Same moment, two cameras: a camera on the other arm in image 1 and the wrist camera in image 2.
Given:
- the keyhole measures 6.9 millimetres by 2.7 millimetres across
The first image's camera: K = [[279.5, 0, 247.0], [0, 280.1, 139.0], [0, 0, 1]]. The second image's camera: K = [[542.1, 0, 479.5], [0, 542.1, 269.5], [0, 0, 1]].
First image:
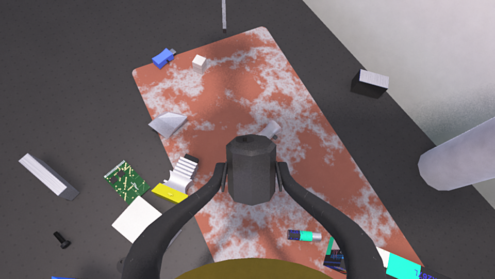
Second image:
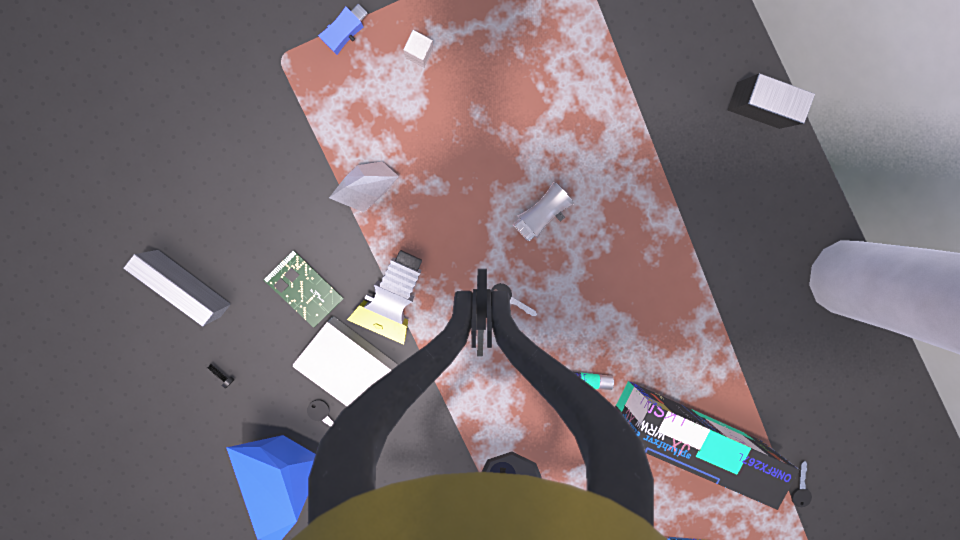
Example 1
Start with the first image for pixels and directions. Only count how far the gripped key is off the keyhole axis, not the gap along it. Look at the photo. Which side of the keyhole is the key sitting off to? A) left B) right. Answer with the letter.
A

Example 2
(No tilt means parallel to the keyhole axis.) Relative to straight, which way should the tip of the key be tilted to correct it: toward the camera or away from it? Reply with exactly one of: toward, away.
toward

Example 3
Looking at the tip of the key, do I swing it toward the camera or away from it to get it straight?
Toward

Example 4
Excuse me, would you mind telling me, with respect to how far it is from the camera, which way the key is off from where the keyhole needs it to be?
Too far from the camera

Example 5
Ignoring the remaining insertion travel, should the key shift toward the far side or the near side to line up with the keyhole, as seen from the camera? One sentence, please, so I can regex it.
It should shift toward the near side.
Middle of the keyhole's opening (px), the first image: (244,139)
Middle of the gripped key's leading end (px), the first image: (224,33)
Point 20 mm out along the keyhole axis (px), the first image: (244,109)
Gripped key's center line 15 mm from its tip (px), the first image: (223,7)
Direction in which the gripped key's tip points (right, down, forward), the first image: [0.00, 0.90, 0.43]
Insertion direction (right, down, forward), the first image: [0.02, 0.92, 0.38]
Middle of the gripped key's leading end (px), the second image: (479,352)
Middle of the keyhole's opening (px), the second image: (502,475)
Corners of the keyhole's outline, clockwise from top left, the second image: (500,467), (505,467), (505,483), (499,482)
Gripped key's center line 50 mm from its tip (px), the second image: (482,283)
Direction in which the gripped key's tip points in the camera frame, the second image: [-0.01, 0.57, 0.82]
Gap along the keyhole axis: 64.2 mm
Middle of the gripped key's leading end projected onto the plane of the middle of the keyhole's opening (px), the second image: (479,417)
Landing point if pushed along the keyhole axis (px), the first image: (228,125)
